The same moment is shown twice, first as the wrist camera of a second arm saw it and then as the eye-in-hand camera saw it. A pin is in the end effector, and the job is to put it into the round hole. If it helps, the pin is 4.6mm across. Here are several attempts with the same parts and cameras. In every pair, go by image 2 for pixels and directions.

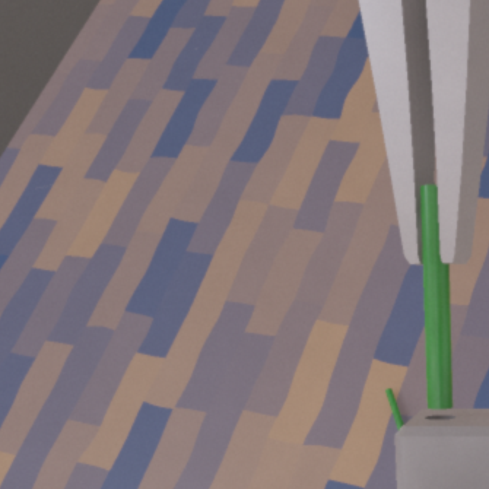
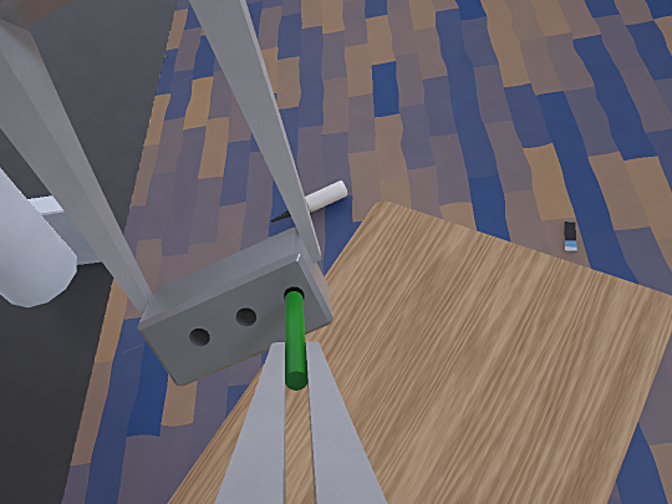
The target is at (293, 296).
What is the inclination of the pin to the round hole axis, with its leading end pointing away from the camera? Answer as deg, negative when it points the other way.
0

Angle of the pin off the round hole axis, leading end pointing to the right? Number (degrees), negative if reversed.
0

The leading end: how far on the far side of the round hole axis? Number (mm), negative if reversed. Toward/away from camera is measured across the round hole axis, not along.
0.0

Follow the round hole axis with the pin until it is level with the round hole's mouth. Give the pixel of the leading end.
(293, 296)

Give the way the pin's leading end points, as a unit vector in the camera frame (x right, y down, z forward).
[-0.04, -0.43, 0.90]

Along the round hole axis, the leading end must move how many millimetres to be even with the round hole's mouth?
1.8 mm

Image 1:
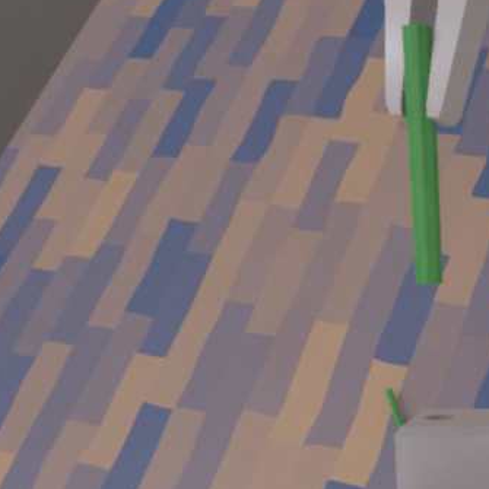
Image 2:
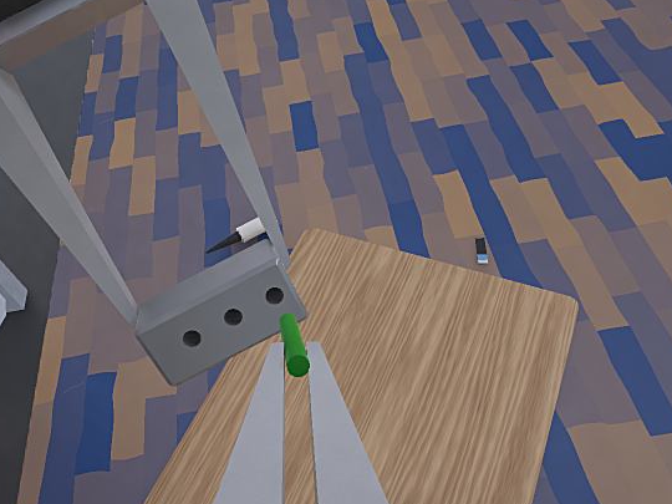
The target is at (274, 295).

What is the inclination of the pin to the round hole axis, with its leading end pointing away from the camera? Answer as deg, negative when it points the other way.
12

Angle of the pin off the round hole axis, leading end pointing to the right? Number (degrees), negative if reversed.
2

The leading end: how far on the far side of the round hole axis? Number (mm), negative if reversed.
-1.7

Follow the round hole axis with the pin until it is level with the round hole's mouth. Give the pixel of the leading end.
(275, 290)

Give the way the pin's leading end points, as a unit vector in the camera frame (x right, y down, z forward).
[-0.09, -0.19, 0.98]

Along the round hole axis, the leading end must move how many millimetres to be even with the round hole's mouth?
23.9 mm

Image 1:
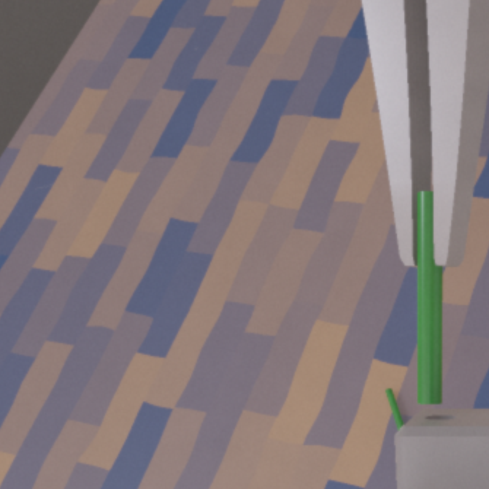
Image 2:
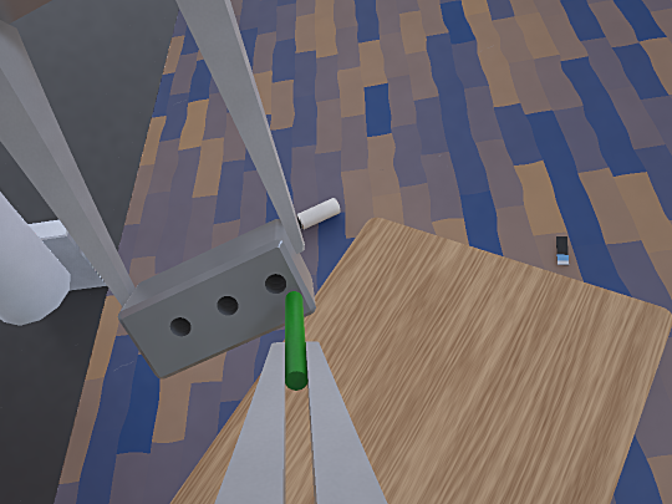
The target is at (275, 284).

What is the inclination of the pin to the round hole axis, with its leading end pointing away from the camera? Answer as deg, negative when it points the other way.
-3

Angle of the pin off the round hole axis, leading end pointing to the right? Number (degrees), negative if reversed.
0

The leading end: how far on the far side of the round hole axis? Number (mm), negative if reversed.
3.5

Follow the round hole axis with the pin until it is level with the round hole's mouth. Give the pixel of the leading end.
(293, 296)

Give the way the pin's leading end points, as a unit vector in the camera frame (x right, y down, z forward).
[-0.04, -0.43, 0.90]

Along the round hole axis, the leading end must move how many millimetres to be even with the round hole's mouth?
1.9 mm

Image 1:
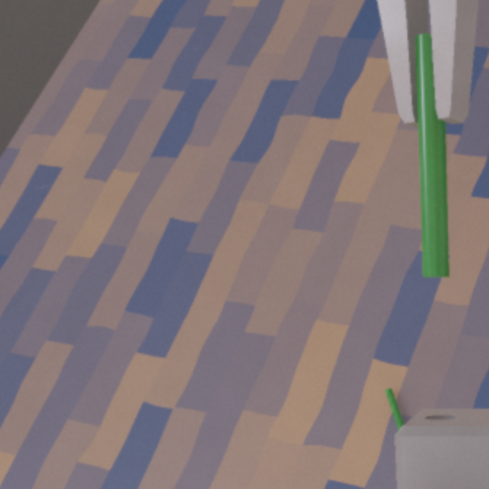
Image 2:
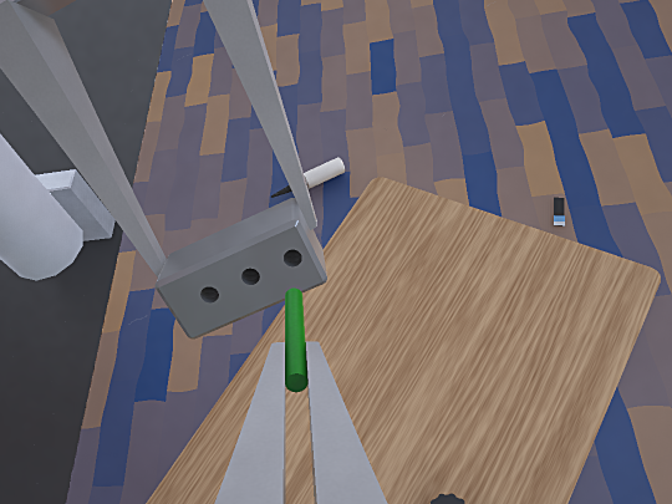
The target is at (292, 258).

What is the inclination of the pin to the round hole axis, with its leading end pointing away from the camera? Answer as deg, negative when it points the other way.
0

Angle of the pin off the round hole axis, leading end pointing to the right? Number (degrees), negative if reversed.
0

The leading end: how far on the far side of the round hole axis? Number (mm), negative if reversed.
-0.1

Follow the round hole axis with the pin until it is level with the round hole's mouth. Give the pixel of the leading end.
(292, 257)

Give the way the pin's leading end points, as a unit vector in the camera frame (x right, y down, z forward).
[-0.04, -0.46, 0.89]

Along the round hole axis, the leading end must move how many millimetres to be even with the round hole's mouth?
24.8 mm

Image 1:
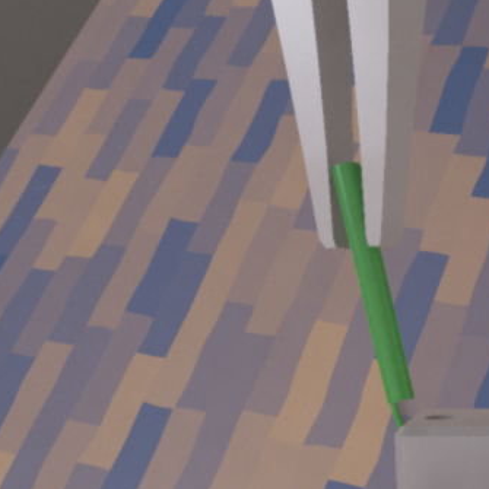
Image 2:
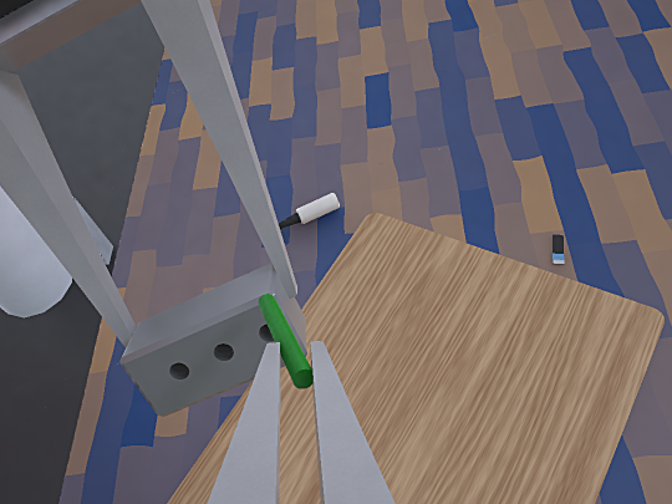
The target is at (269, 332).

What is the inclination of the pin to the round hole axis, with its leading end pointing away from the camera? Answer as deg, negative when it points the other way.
2

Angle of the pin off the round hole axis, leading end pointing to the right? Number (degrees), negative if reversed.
-13

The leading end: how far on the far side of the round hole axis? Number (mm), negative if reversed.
-11.5

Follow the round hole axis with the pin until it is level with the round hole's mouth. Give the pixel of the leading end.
(267, 294)

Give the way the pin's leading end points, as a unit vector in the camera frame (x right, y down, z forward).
[-0.26, -0.40, 0.88]

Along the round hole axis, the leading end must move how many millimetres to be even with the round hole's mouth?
4.5 mm
